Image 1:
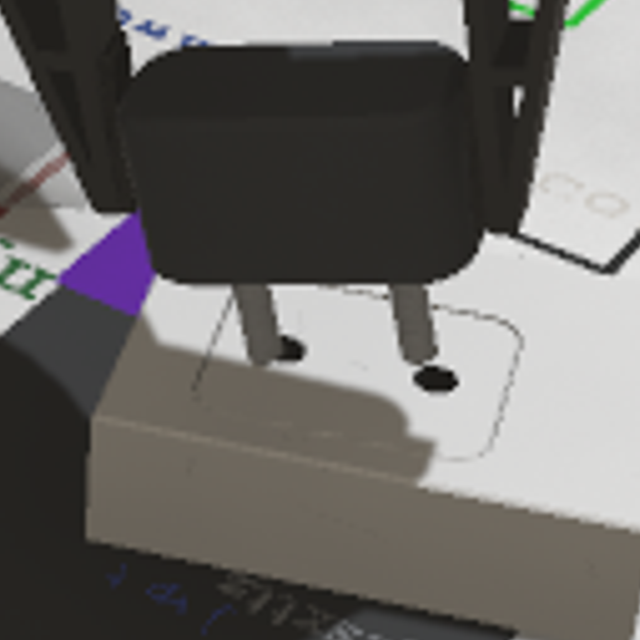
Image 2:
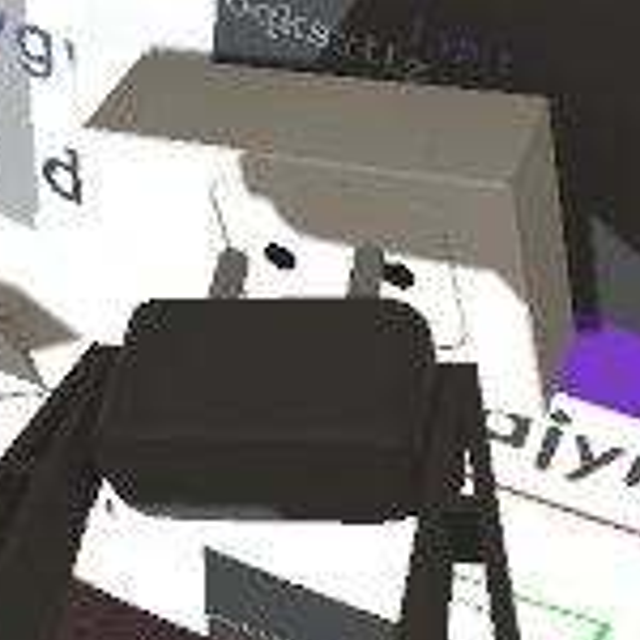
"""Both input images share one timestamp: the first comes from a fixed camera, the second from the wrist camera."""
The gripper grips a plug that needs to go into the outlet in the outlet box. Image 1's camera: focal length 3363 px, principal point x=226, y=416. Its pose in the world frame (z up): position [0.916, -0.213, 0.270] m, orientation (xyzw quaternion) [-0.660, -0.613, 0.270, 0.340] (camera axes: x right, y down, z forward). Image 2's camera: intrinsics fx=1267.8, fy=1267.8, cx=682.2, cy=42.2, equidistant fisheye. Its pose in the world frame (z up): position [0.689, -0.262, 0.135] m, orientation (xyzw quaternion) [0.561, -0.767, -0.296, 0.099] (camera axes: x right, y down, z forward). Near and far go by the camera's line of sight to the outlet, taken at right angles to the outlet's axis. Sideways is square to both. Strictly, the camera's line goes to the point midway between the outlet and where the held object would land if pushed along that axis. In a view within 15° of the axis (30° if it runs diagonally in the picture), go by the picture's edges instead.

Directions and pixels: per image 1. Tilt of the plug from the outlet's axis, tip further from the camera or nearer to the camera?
Nearer
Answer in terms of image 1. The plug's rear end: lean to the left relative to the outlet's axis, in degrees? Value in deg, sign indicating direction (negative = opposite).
14
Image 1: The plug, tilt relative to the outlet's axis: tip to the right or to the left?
Right
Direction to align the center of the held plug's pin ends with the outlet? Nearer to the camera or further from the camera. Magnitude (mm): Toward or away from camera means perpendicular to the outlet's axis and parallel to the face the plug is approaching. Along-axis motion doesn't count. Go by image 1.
10.6 mm further
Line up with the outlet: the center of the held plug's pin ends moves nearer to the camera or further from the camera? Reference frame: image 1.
Further
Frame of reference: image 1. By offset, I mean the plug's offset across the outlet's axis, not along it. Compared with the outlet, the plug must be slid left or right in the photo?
Right
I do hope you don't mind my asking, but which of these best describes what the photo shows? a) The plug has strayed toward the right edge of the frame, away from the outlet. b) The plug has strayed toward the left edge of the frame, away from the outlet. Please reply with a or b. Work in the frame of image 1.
b
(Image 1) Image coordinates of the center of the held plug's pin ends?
x=342, y=357
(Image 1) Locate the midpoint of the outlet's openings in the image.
x=359, y=364
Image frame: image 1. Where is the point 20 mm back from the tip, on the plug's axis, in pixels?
x=314, y=214
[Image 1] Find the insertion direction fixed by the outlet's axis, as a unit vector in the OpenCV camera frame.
[-0.06, 0.78, 0.62]
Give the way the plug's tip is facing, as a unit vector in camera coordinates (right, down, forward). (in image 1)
[0.18, 0.80, 0.57]
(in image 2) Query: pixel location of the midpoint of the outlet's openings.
x=338, y=266
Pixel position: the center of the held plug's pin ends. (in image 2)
x=301, y=255
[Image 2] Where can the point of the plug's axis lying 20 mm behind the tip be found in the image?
x=278, y=367
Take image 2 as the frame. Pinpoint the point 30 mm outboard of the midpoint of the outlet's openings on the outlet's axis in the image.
x=255, y=423
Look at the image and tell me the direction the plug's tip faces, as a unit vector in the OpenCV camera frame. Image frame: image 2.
[-0.07, -0.57, 0.82]
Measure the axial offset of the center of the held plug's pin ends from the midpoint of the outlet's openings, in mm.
9.0
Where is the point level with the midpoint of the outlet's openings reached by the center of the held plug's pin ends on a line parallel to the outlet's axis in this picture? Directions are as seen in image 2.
x=326, y=212
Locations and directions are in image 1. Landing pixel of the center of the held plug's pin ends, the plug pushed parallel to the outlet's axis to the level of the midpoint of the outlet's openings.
x=336, y=416
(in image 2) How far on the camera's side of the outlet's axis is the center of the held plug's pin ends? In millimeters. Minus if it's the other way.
9.5
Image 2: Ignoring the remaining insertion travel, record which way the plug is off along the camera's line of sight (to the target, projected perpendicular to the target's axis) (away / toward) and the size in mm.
Toward, 9.5 mm
